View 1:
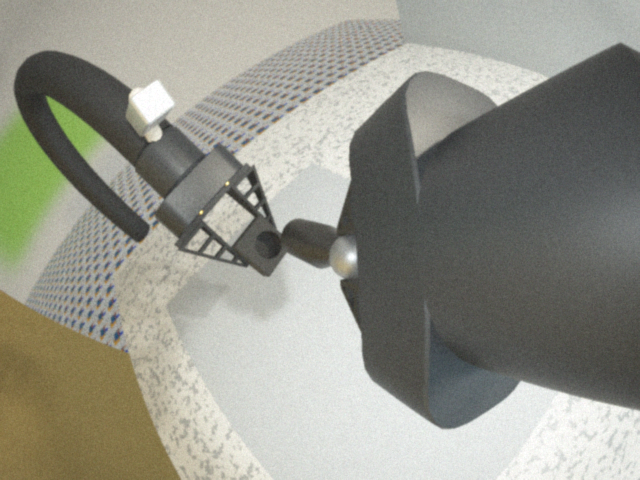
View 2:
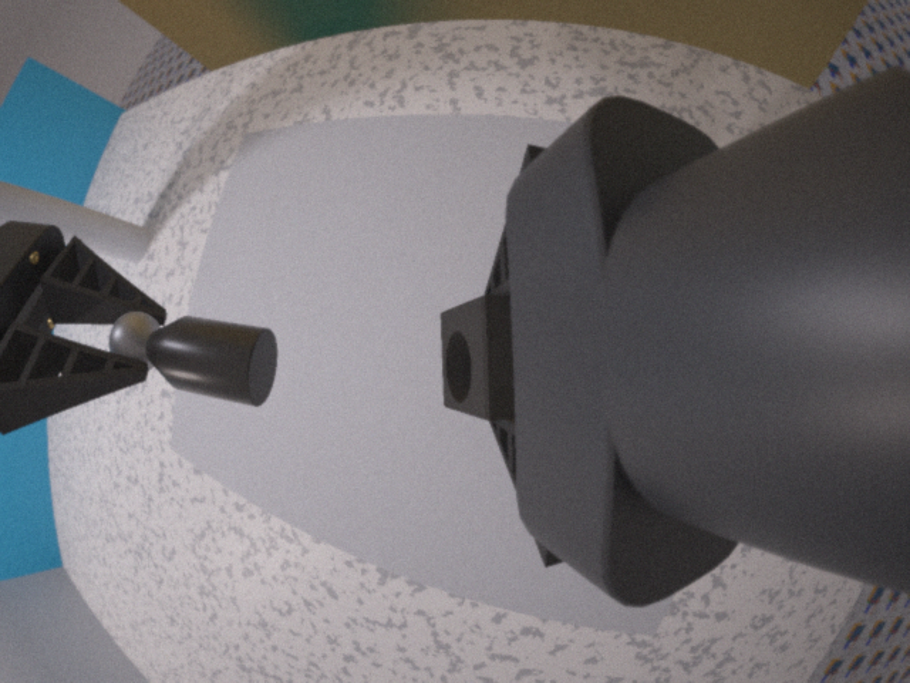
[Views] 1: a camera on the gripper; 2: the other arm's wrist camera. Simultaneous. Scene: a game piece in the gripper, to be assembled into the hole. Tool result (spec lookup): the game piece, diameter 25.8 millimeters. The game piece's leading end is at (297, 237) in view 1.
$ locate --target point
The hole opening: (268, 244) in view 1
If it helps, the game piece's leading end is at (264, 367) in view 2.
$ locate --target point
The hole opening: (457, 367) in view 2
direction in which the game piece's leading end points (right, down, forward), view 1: [-0.55, -0.19, 0.82]
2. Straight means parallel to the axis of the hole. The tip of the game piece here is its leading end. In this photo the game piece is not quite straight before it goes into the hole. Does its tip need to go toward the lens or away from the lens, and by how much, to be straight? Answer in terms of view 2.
Away from the lens, 13°
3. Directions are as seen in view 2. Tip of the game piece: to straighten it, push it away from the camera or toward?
Away
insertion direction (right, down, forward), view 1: [-0.50, 0.09, 0.86]
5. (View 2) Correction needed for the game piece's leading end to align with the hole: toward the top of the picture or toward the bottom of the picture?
down
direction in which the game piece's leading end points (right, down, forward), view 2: [0.98, 0.14, 0.11]
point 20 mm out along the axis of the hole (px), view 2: (403, 369)
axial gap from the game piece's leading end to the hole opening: 67.3 mm
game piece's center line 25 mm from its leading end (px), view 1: (317, 244)
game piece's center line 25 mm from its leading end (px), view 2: (201, 356)
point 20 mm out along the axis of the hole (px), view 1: (276, 242)
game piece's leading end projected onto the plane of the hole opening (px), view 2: (459, 361)
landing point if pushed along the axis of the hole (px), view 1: (265, 244)
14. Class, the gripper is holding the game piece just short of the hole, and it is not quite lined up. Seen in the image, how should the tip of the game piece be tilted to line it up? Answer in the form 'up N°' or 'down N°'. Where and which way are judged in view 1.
down 17°
